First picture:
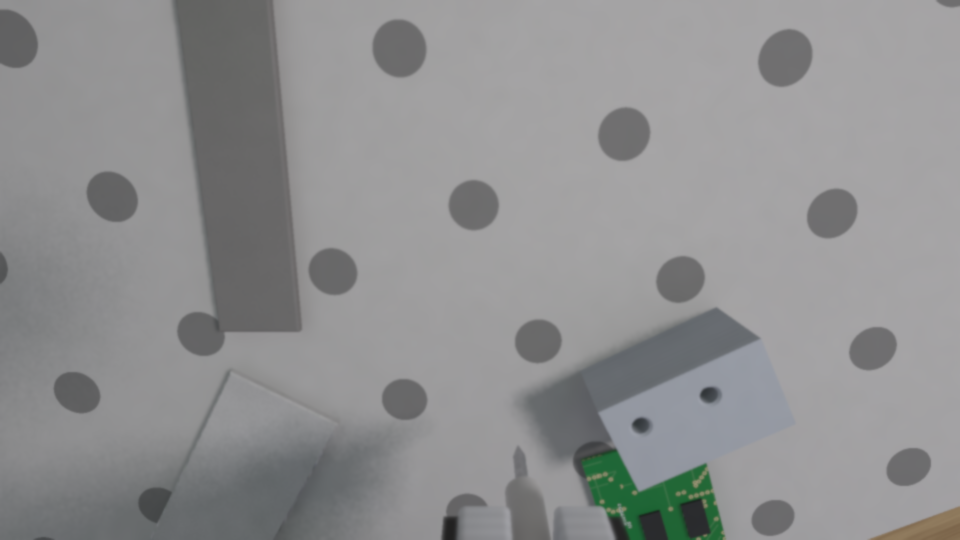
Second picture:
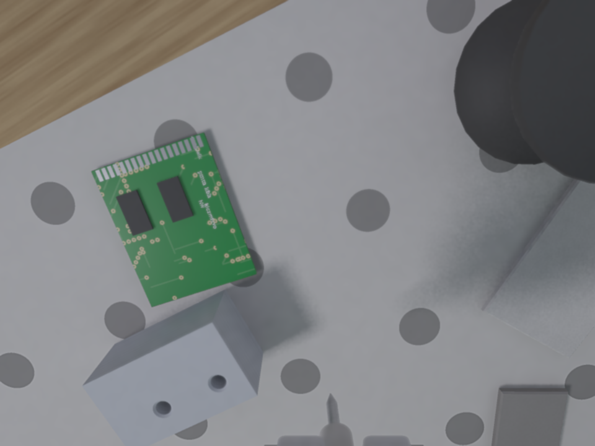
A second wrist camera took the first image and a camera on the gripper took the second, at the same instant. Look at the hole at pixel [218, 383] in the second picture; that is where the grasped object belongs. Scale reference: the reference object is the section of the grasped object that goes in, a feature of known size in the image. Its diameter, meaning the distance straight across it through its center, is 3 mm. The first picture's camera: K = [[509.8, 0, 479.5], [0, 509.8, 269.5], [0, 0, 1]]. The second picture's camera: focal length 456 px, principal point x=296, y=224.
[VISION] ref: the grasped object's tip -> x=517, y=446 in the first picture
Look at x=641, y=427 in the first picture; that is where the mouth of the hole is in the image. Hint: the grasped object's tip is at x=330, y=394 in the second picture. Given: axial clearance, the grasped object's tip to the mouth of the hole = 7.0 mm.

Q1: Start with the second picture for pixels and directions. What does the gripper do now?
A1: Move the grasped object 33 mm left and 4 mm to the far side. Then slide it straight in.
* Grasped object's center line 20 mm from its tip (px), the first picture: x=524, y=500
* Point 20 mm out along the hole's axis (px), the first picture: x=668, y=475
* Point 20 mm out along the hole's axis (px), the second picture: x=205, y=428
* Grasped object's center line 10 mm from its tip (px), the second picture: x=333, y=417
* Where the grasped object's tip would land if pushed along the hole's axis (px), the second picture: x=328, y=379
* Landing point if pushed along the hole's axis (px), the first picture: x=516, y=430
